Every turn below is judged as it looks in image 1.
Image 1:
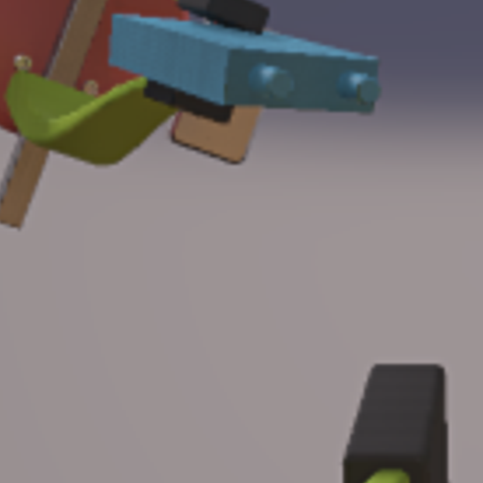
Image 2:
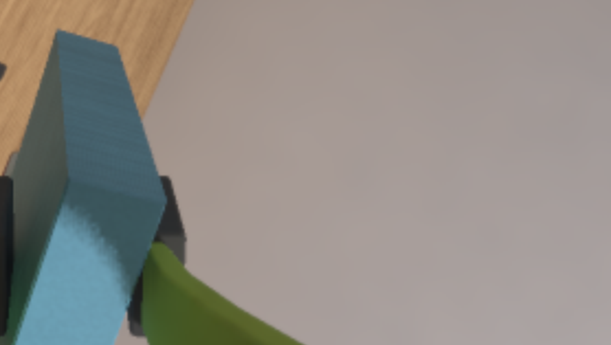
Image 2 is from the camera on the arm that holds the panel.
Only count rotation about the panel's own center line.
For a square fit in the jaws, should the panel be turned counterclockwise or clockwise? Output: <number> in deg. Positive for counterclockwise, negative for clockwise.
-17
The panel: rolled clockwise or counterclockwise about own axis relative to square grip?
Counterclockwise
